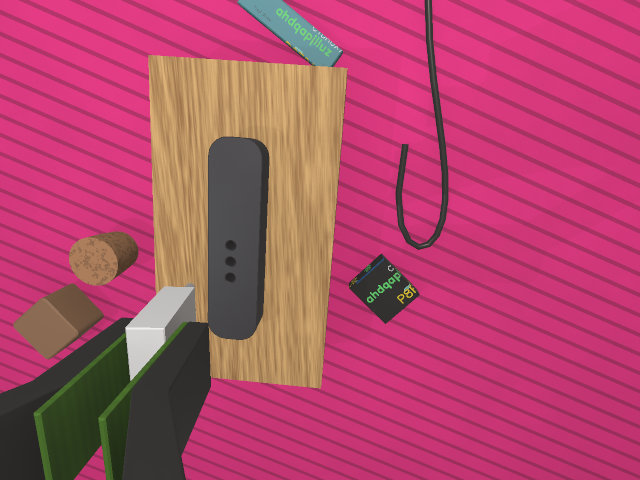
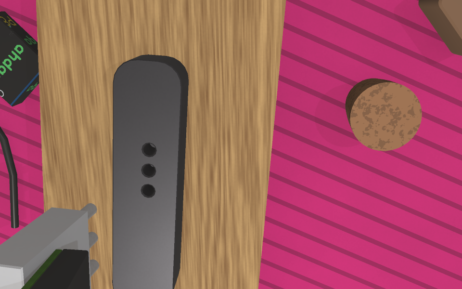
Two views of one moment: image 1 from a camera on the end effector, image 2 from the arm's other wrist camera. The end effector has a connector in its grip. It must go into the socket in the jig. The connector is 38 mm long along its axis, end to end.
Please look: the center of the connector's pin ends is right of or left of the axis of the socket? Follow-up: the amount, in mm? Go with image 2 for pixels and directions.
Left, 2.5 mm
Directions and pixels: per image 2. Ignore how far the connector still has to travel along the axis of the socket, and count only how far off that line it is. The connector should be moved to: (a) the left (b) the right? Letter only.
b
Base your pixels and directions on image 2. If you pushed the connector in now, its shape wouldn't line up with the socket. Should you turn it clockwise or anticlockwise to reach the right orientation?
Turn it clockwise.
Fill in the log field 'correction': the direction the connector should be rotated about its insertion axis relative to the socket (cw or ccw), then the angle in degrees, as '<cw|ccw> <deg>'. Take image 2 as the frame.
cw 2
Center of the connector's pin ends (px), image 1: [191, 309]
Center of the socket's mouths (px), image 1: [230, 262]
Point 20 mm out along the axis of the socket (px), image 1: [217, 275]
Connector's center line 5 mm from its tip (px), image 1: [187, 316]
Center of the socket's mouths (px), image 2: [148, 170]
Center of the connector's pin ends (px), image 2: [92, 237]
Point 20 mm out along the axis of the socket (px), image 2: [135, 190]
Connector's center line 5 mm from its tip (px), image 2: [83, 245]
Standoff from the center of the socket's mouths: 54.8 mm
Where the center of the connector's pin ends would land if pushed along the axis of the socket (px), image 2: [141, 170]
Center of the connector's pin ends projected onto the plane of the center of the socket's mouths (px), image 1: [235, 262]
